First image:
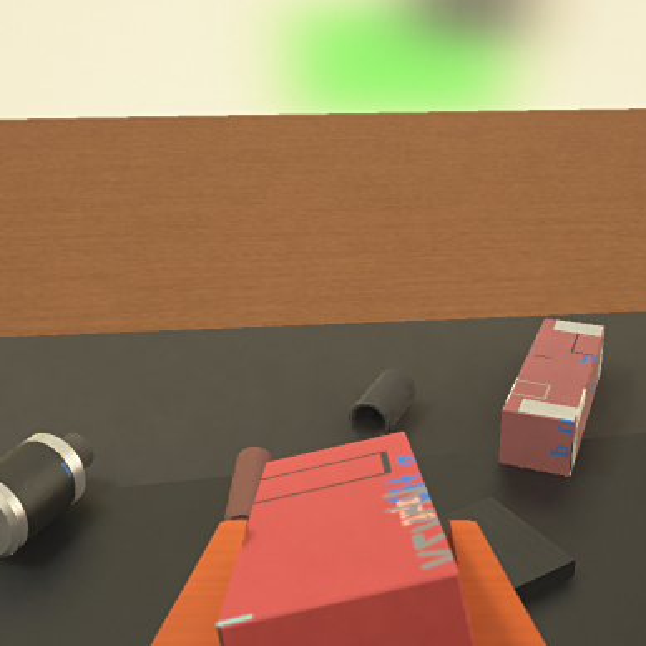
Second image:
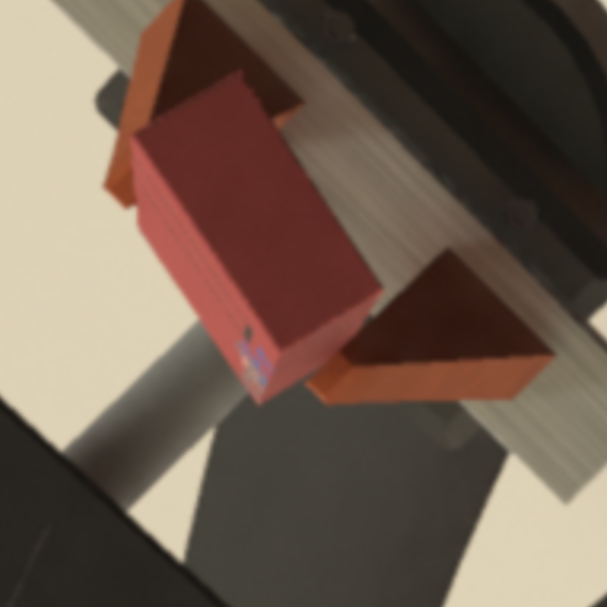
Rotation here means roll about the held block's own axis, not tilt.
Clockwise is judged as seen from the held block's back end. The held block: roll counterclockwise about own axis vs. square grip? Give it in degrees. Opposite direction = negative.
13
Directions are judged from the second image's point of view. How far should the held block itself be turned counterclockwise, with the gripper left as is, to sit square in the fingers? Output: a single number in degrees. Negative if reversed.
13
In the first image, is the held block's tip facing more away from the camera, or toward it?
Away
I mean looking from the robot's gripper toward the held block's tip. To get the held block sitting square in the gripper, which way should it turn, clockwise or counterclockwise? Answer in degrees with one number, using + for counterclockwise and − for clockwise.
-13
